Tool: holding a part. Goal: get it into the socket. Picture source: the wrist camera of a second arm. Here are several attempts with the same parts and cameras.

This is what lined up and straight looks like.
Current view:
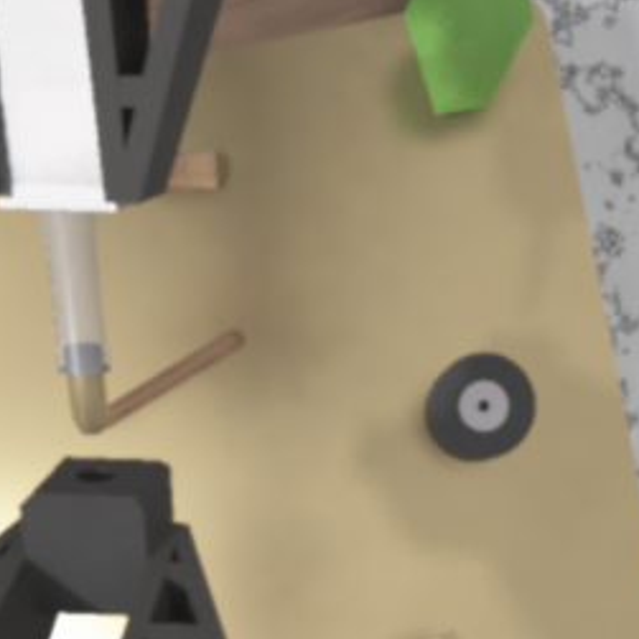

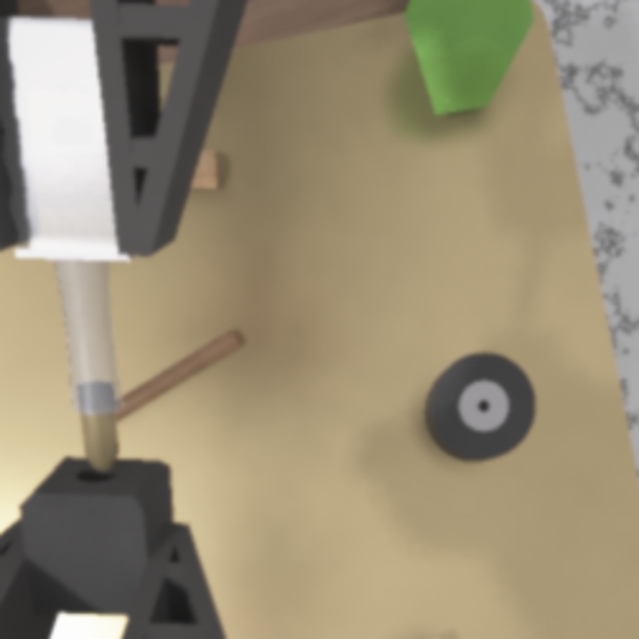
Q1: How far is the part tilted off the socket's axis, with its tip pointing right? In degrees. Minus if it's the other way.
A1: 0.0
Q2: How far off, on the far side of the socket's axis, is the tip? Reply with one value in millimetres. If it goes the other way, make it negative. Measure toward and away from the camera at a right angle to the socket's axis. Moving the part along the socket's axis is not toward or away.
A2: +3
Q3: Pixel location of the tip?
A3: [103, 466]
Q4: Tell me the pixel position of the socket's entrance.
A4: [96, 475]

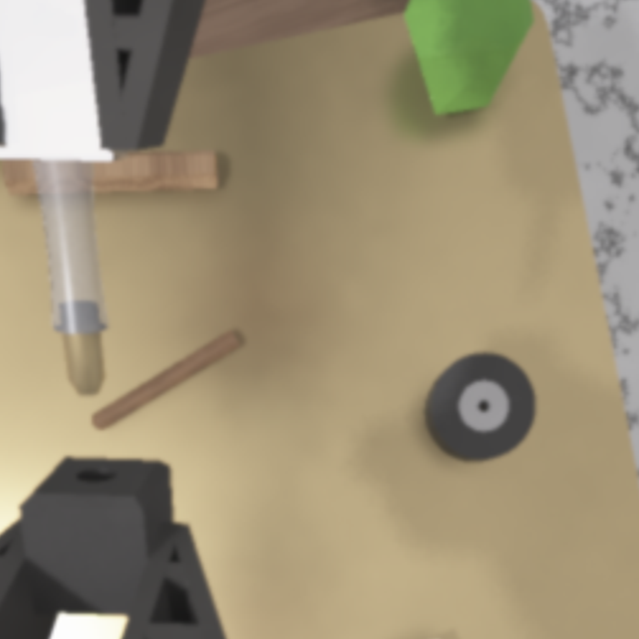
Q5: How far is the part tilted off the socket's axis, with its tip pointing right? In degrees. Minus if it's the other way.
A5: 0.0
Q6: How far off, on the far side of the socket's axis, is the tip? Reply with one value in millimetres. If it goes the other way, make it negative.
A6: 0
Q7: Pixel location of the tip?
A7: [88, 393]
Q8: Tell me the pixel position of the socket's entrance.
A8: [96, 475]

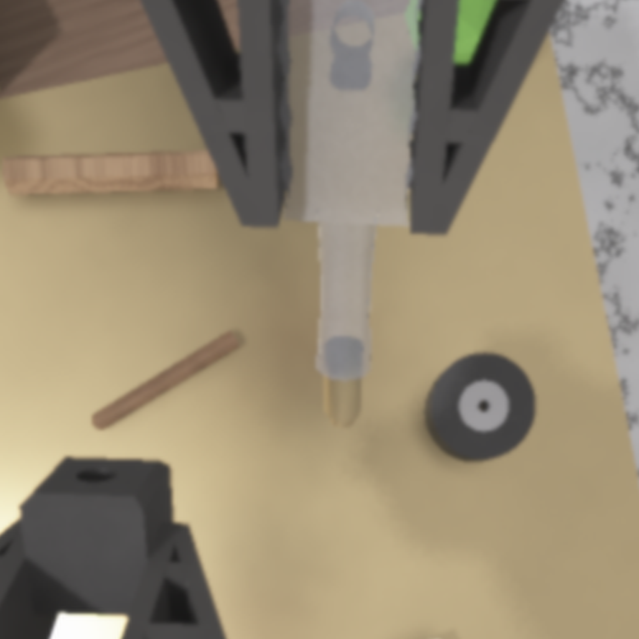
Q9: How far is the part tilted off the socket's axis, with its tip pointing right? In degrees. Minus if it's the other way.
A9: +2.0
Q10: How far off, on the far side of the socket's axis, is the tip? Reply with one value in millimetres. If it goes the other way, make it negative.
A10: -5
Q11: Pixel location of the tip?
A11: [342, 422]
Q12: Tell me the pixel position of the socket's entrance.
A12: [96, 475]

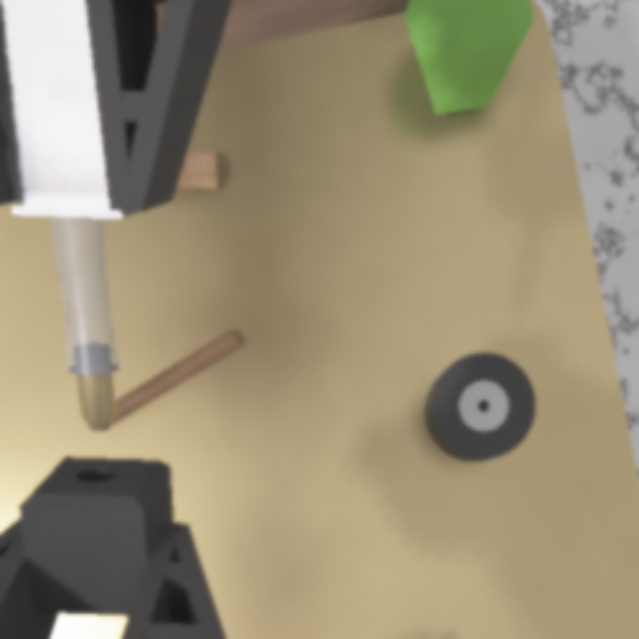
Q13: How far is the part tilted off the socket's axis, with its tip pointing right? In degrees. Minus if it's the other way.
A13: 0.0
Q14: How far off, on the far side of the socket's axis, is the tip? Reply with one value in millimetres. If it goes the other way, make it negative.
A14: +6
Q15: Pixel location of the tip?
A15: [100, 428]
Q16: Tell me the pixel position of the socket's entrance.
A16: [96, 475]
